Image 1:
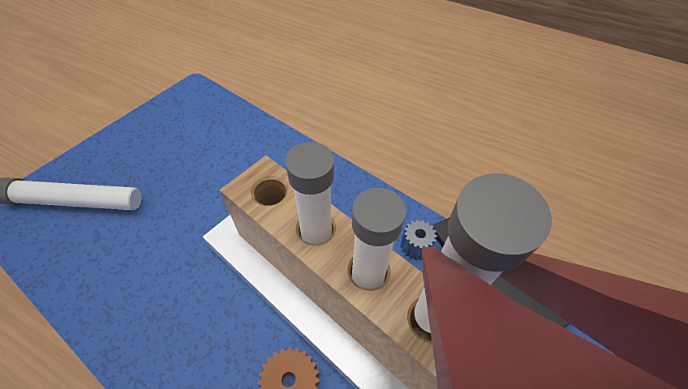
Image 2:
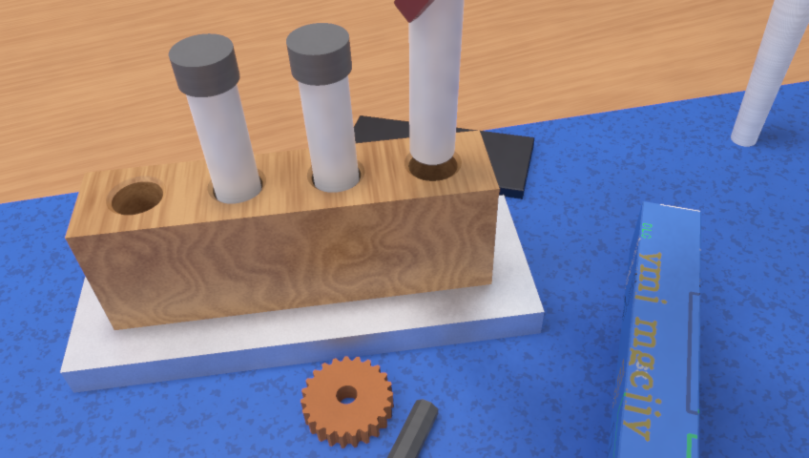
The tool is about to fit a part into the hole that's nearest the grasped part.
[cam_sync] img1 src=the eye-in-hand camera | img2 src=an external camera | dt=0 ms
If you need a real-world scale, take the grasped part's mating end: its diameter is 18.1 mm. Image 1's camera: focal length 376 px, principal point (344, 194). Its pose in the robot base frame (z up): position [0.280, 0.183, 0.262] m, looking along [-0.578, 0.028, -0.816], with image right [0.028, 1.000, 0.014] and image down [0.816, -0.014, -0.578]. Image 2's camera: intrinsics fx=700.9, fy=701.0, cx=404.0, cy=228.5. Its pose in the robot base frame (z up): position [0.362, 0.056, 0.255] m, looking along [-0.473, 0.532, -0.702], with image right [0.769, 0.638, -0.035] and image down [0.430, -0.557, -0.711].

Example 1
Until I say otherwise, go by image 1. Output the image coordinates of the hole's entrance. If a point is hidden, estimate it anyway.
(430, 319)

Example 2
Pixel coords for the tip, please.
(433, 314)

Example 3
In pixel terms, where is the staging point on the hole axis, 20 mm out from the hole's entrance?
(439, 305)

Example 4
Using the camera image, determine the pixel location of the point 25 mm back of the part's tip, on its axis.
(442, 301)

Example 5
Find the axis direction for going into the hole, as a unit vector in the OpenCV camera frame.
[-0.01, 0.58, 0.82]

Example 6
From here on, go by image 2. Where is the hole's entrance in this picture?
(432, 162)

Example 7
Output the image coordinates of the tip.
(432, 150)

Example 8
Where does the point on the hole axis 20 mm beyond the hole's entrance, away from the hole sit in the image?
(432, 122)

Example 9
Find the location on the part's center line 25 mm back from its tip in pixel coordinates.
(433, 102)

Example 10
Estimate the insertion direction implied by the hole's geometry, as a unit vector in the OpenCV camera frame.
[0.04, 0.71, 0.70]

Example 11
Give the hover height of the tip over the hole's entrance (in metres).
0.0061 m

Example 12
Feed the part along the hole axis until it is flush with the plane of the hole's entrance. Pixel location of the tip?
(432, 162)

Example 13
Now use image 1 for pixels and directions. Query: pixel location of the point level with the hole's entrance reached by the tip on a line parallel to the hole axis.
(430, 318)

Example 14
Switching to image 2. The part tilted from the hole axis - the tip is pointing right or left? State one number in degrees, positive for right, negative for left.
-2

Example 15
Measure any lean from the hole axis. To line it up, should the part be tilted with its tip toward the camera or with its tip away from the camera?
Tilt it 6° with its tip toward the camera.

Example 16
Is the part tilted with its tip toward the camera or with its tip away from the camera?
It's tilted 6° with its tip away from the camera.

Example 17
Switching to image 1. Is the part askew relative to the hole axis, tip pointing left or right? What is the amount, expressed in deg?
right, 4 degrees
